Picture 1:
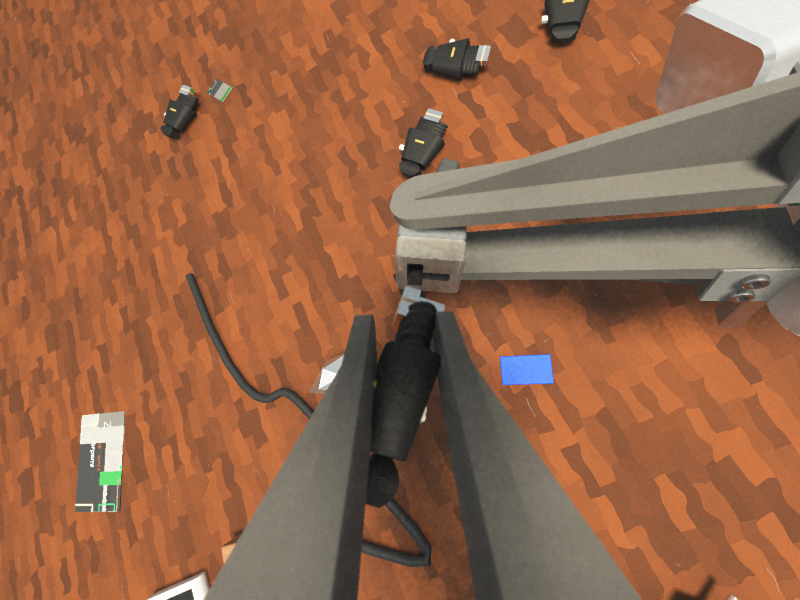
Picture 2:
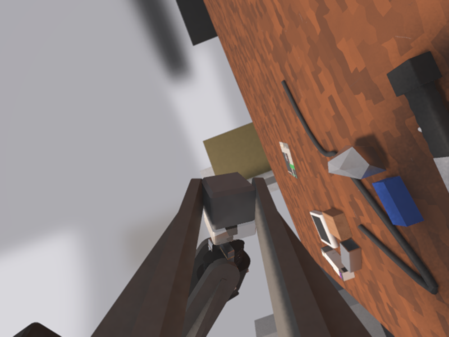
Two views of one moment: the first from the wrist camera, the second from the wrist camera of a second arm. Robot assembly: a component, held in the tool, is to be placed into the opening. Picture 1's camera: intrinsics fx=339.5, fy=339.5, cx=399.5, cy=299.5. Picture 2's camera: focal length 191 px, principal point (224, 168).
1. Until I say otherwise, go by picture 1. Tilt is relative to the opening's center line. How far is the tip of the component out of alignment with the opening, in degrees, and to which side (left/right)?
9 degrees, right

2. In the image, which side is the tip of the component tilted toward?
Right
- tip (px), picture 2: (224, 242)
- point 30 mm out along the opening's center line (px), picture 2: (230, 271)

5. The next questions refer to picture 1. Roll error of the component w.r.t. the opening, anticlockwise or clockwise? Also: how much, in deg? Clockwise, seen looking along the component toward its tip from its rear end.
clockwise, 11°
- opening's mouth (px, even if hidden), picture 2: (228, 227)
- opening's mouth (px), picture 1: (428, 276)
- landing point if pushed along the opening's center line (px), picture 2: (223, 226)
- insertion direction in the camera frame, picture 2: [-0.04, -0.94, -0.34]
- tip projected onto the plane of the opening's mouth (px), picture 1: (425, 272)
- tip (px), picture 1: (423, 300)
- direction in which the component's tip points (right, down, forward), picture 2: [0.01, -0.88, -0.48]

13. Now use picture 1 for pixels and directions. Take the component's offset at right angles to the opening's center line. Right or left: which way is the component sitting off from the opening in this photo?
left

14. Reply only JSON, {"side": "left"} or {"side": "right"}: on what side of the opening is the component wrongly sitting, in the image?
{"side": "left"}
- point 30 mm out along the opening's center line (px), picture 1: (420, 368)
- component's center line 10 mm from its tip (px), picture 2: (224, 255)

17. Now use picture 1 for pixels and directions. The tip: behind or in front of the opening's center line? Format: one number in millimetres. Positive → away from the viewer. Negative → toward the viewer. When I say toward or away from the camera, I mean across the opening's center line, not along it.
-2
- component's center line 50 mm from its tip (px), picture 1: (374, 482)

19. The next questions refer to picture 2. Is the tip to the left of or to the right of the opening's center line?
left

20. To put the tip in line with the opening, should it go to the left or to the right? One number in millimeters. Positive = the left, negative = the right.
-2
